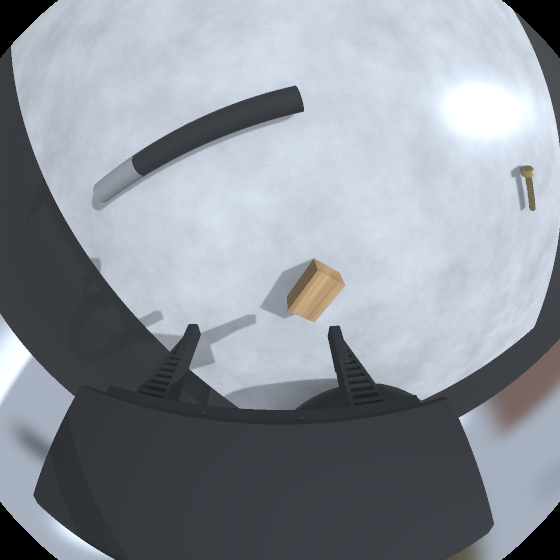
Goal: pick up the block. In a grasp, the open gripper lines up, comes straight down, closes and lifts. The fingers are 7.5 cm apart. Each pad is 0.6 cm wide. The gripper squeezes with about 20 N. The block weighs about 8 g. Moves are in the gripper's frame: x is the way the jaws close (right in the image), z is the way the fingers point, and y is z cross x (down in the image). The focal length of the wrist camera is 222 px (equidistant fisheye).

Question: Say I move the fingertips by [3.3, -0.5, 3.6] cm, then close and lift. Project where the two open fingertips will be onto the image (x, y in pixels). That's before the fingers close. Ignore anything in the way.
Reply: [259, 289] and [365, 289]

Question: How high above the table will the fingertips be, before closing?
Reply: 0.7 cm

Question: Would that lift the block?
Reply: Yes.

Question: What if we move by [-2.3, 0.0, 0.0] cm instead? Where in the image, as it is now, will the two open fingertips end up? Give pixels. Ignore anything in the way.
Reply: [166, 327] and [288, 331]

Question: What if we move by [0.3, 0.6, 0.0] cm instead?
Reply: [206, 336] and [332, 338]
